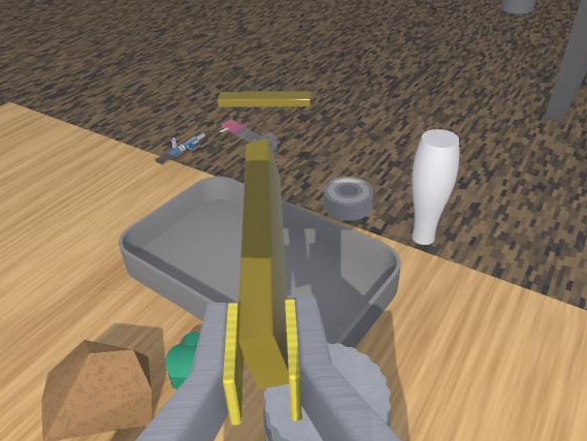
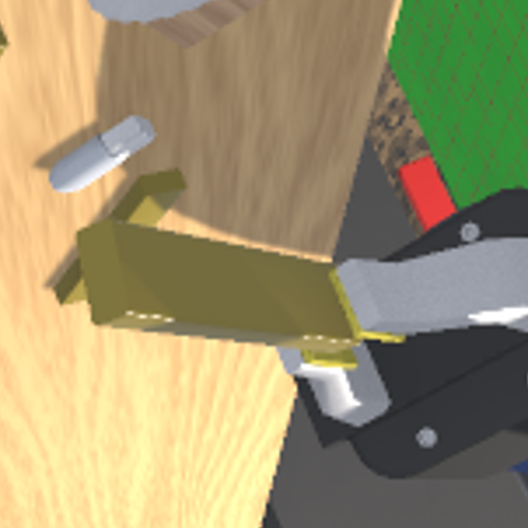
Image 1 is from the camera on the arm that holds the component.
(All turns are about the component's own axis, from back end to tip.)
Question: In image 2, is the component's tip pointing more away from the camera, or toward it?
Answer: Toward
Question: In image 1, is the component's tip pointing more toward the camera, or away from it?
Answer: Away
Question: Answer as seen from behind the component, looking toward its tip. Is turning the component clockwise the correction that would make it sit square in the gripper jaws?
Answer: Yes
